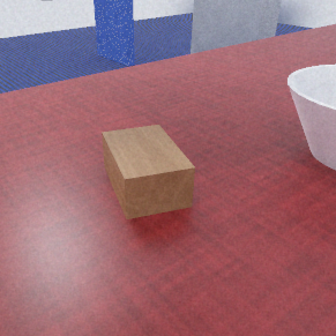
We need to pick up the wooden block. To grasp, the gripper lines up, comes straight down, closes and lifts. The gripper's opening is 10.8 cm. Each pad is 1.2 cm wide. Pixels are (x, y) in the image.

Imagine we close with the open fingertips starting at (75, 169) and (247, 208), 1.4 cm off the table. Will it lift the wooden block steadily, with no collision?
No.
